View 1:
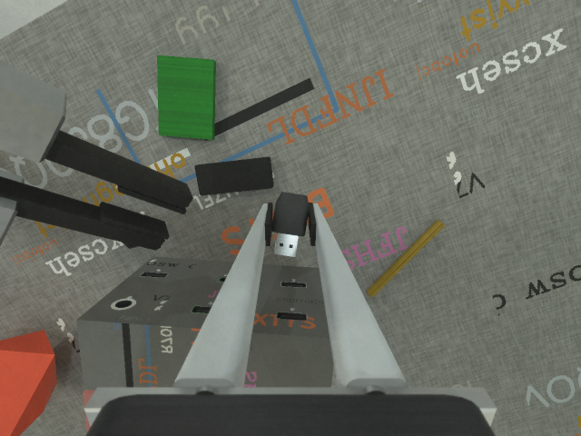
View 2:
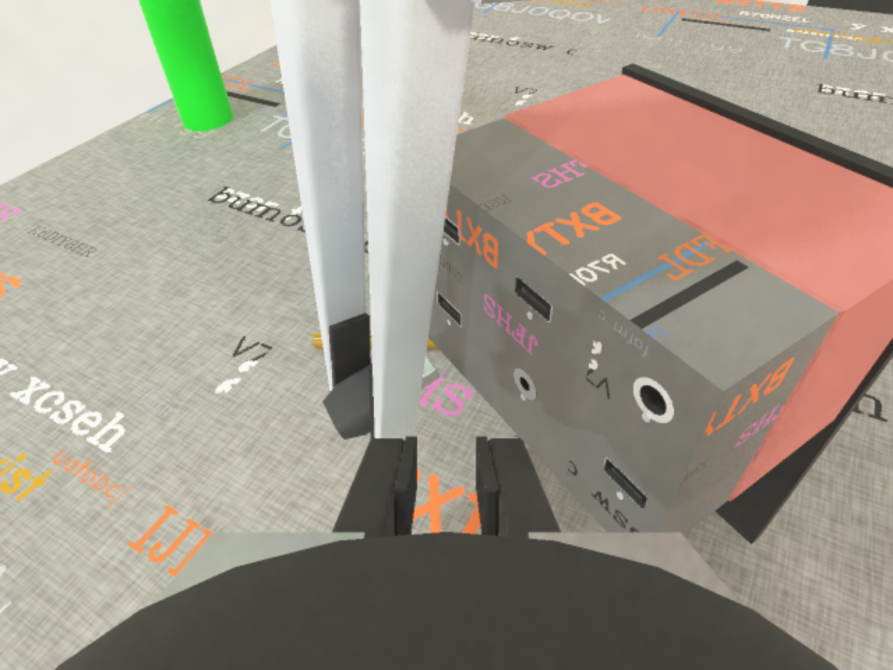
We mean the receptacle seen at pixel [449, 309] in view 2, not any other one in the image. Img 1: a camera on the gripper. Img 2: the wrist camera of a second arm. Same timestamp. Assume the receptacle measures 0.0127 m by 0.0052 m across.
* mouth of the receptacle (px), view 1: (293, 284)
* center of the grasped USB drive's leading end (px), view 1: (284, 255)
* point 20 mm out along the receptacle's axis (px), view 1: (296, 248)
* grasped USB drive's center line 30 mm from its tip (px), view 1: (293, 201)
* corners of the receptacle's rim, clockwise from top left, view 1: (281, 281), (305, 283), (305, 287), (281, 286)
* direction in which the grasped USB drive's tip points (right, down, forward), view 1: [-0.16, 0.99, 0.01]
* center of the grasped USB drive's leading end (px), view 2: (429, 361)
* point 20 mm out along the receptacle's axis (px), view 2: (392, 336)
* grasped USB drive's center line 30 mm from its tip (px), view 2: (344, 413)
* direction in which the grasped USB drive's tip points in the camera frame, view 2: [0.85, -0.51, 0.13]
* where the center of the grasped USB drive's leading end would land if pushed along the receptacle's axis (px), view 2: (461, 345)
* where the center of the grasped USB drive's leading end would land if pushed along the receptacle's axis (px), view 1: (283, 275)

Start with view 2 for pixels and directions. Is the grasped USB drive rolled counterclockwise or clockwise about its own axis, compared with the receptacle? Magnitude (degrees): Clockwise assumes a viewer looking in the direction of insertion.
counterclockwise, 2 degrees

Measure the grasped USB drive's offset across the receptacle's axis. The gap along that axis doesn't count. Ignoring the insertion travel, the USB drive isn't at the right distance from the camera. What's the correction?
Bring it closer to the camera.

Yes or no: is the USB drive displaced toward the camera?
No

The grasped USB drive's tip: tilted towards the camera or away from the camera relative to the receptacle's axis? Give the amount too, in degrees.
towards, 14 degrees

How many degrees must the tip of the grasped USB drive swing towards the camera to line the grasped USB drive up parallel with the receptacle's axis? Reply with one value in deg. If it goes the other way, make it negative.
-14

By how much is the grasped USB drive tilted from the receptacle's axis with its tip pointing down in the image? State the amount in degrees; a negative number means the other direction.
-5

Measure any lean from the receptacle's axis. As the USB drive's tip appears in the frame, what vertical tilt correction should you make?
Tip tilted down
